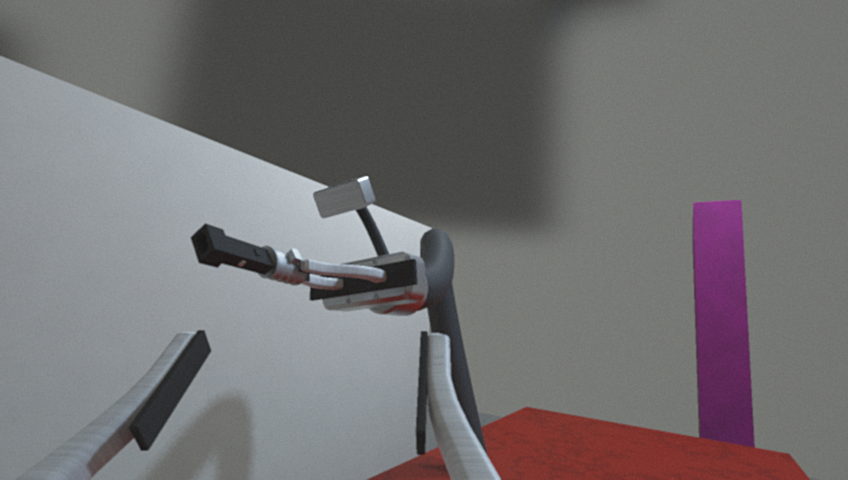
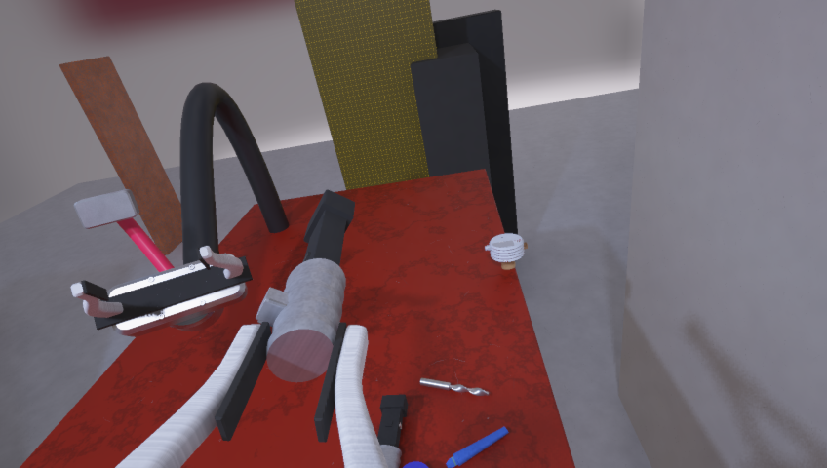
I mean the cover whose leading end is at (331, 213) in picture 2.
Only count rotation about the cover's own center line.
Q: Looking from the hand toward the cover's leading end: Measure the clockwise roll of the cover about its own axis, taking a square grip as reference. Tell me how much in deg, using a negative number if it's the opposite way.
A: +31
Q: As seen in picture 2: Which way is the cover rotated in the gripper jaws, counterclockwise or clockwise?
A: Clockwise
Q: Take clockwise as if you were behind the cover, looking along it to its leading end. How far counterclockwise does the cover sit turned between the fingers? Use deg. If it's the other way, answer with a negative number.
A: -31
